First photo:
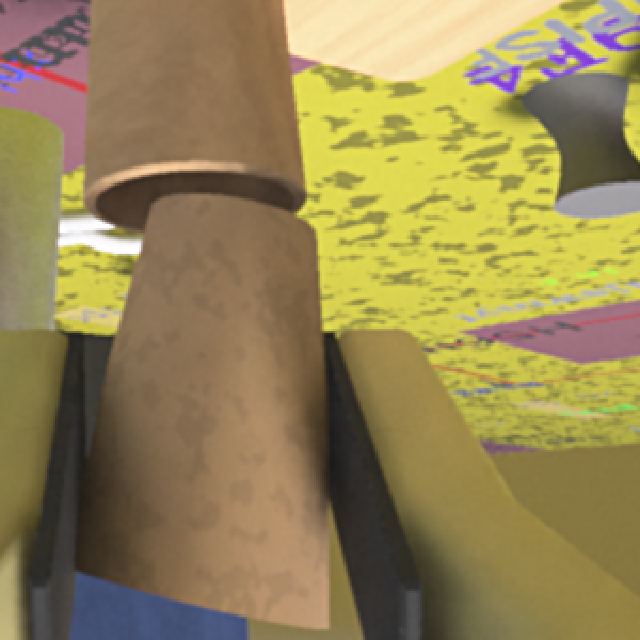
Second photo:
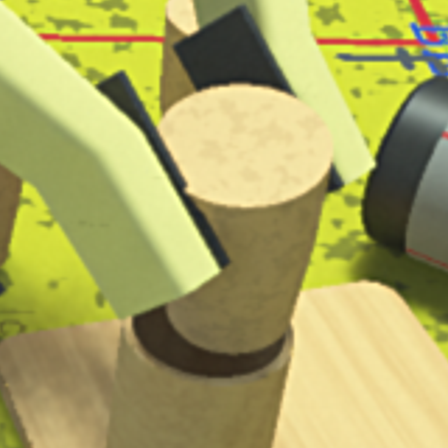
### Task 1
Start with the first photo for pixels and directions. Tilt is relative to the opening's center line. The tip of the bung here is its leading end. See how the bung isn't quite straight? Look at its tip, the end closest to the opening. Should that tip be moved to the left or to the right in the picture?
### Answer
Left
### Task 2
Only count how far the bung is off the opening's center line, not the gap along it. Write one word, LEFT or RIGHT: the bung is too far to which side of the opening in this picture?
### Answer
RIGHT
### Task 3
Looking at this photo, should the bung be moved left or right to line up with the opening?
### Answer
It should be moved left.
